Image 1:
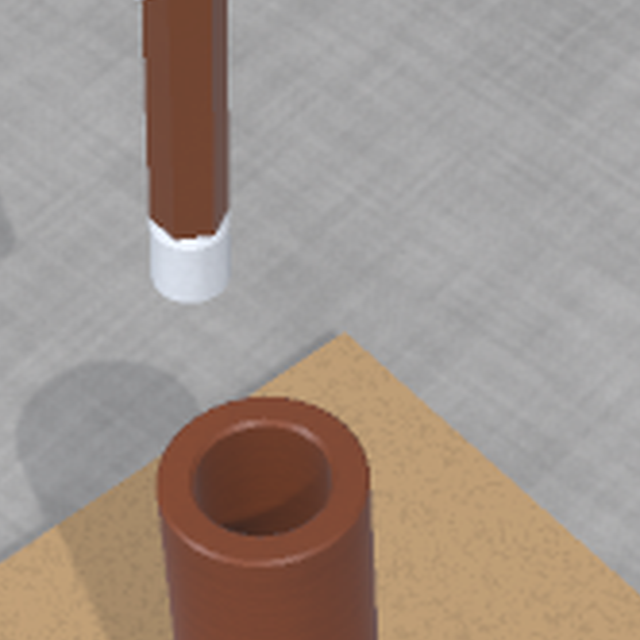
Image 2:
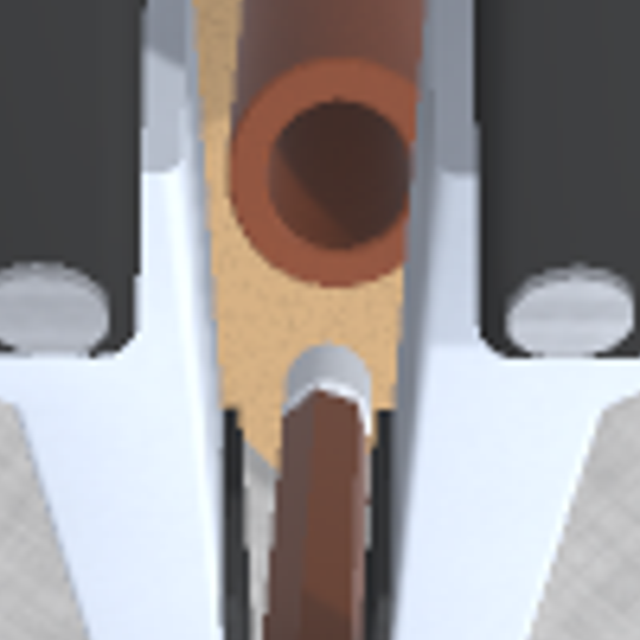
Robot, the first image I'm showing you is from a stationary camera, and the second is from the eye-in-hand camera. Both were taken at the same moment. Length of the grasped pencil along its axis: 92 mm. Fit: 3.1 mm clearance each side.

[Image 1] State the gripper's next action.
Tilt the grasped pencil's rear end 3 degrees left, pivoting on its leading end. Shift the grasped pencil 0.0050 m right. Then guide it straight in.
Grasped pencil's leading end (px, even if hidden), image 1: (191, 280)
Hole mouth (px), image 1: (262, 477)
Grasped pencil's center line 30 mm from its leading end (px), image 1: (185, 48)
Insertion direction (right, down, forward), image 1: [0.03, 0.63, 0.77]
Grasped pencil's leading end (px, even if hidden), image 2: (328, 381)
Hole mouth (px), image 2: (338, 179)
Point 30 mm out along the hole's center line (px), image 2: (338, 329)
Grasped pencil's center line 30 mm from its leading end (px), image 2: (317, 558)
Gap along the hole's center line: 0.0286 m
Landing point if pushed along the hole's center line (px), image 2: (329, 235)
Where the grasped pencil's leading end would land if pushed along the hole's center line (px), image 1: (210, 470)
